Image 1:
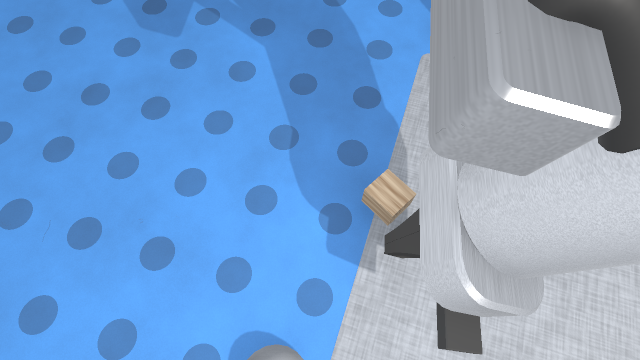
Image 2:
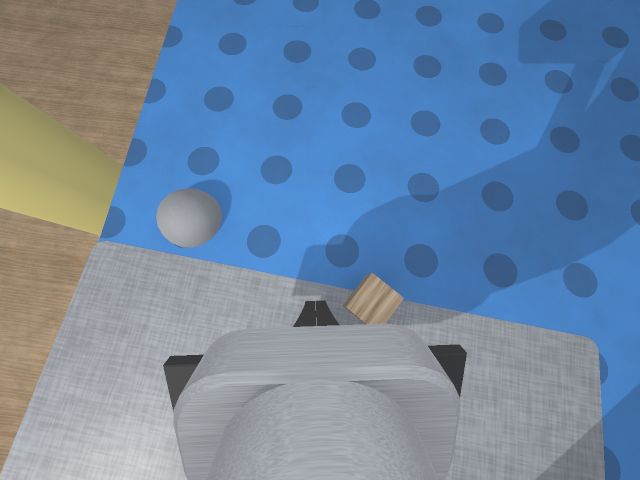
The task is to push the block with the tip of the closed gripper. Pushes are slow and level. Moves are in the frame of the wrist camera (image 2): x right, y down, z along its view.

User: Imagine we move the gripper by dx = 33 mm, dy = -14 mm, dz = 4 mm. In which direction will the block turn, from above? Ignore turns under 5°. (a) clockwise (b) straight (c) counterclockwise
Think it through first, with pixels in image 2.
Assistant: The push goes from (315, 310) to (370, 286).
In image 2, it goes mostly right.
The center of mass is at (371, 302).
The push's line passes above the center of mass.
Pushing right, above the center of mass, turns it clockwise.
Answer: a

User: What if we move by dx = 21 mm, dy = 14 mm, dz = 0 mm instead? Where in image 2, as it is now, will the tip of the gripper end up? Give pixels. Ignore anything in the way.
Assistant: (350, 333)
